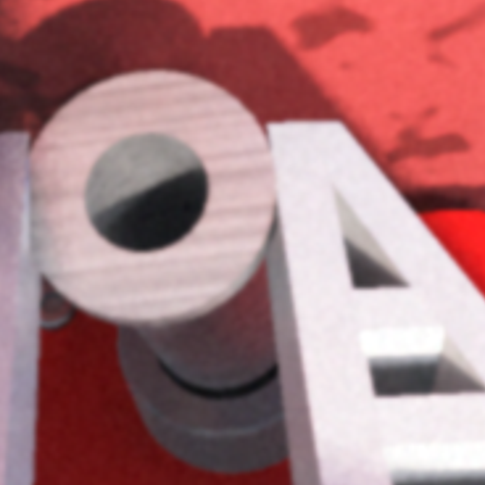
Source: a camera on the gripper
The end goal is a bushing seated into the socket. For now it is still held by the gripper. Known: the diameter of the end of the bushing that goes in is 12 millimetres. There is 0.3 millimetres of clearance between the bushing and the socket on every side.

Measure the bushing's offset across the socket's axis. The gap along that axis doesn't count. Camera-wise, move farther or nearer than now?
Farther
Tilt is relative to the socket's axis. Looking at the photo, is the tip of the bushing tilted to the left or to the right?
To the right.
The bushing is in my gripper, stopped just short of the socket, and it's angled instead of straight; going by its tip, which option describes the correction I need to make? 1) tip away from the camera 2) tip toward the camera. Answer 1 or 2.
2
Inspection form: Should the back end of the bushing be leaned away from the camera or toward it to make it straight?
The back end should be leaned 10° away from the camera.
